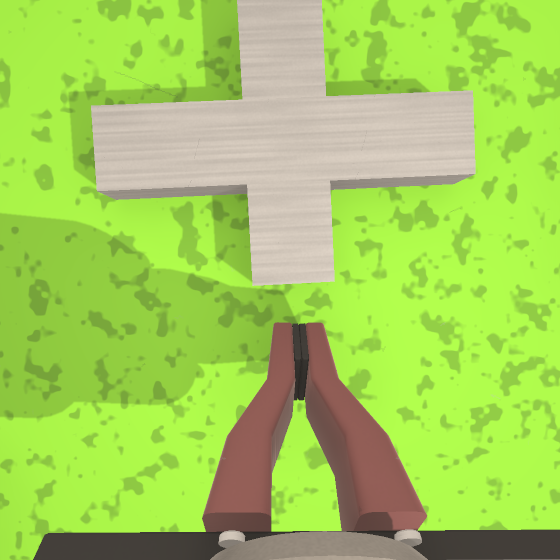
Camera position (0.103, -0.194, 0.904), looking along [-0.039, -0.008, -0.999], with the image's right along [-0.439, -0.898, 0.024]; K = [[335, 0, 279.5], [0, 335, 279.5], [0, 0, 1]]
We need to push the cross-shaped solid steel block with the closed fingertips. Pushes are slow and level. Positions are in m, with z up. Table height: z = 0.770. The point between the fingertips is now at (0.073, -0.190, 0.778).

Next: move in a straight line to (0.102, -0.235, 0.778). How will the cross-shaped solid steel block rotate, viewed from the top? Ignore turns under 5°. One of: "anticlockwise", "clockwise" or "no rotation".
anticlockwise
